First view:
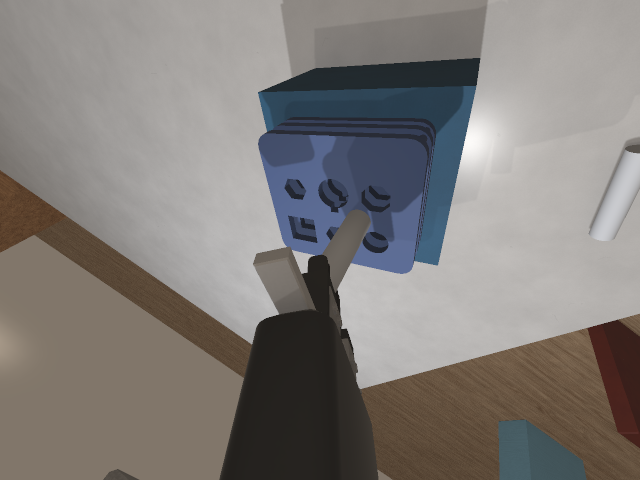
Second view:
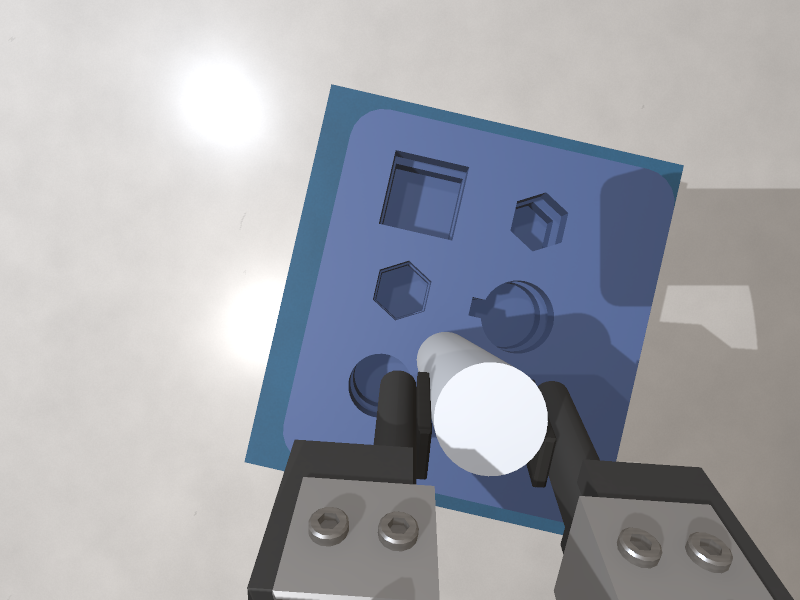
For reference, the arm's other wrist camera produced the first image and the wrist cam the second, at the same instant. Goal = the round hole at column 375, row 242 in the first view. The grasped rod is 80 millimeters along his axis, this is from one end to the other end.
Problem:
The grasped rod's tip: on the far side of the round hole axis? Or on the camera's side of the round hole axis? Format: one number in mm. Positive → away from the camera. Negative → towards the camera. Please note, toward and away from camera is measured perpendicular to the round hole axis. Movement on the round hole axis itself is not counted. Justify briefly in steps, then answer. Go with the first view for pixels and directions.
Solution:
Tip at (358, 220), round hole at (375, 242)
Gap along the axis ≈ 0.1 mm
Pushed straight in, it lands at (358, 220)
Its miss has a component of 12.9 px towards the camera
Scale that way ≈ 1.06 px/mm
Offset = 12.9 / 1.06 = 12.2 mm
Answer: -12.2
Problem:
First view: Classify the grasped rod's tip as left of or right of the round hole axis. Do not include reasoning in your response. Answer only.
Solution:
Left
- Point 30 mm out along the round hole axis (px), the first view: (362, 270)
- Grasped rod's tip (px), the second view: (445, 360)
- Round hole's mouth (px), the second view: (380, 385)
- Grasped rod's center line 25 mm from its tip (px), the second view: (454, 371)
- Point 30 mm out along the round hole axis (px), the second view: (376, 404)
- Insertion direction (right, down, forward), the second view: [0.00, 0.00, 1.00]
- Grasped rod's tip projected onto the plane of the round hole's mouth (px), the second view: (445, 360)
